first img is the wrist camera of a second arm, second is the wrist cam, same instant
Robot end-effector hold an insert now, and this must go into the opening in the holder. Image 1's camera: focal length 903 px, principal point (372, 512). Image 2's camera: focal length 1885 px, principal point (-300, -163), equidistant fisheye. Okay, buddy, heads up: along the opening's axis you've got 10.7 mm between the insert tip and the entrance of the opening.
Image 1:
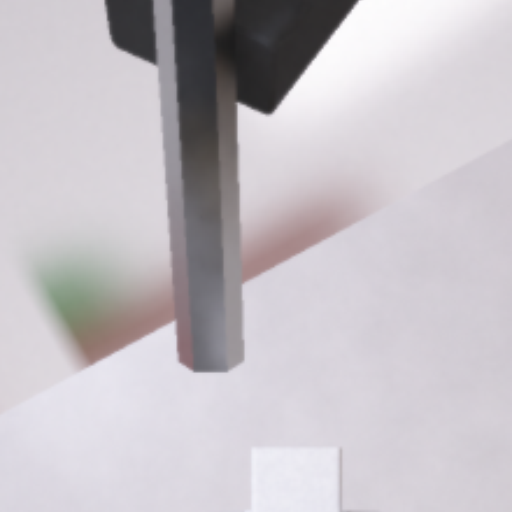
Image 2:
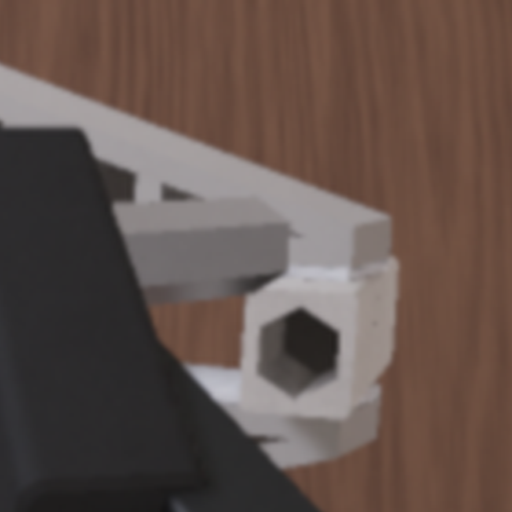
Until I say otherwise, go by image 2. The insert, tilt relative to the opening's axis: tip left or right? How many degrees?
28° right
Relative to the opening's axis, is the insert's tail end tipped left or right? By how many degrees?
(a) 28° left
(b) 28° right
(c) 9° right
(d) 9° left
a
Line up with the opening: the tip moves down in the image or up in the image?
Down
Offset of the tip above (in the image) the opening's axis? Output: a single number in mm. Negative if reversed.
10.5
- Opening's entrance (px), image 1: (296, 448)
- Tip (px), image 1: (211, 361)
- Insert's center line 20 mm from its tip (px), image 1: (203, 191)
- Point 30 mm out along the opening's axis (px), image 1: (295, 209)
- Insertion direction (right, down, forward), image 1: [0.00, 1.00, 0.05]
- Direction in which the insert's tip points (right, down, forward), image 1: [-0.04, 0.86, 0.51]
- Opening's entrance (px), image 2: (298, 353)
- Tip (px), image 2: (256, 245)
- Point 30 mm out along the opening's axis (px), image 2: (231, 411)
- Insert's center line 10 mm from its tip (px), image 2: (176, 251)
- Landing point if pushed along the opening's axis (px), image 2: (278, 234)
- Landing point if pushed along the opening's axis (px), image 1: (212, 448)
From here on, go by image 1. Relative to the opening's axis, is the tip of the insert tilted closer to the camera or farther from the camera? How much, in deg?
28° farther
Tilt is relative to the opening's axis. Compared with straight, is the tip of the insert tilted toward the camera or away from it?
The tip is tilted 28° away from the camera.
